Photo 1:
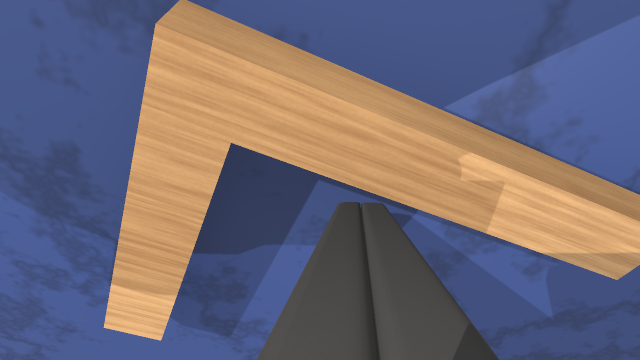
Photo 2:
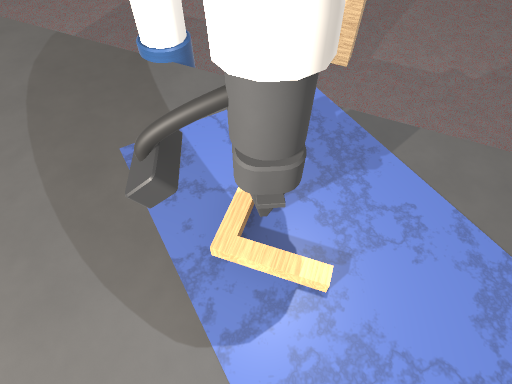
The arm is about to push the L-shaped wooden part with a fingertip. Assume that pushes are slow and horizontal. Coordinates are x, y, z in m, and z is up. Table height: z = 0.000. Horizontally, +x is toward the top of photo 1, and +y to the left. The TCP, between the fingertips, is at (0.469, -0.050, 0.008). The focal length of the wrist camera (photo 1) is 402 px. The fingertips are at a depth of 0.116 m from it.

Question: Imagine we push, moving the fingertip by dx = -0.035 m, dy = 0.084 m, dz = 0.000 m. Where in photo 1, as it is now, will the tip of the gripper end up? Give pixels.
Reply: (112, 279)

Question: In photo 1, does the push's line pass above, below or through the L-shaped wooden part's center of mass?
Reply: Below it

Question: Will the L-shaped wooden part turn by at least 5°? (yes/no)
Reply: yes

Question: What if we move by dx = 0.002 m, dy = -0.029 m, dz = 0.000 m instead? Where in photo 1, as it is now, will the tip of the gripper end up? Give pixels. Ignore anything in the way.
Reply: (461, 206)

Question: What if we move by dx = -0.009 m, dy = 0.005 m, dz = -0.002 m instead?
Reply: (340, 227)

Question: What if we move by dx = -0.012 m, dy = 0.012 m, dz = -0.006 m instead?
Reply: (318, 224)

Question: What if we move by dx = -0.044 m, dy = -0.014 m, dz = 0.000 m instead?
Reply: (391, 301)

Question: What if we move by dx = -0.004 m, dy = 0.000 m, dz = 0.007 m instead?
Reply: (360, 239)
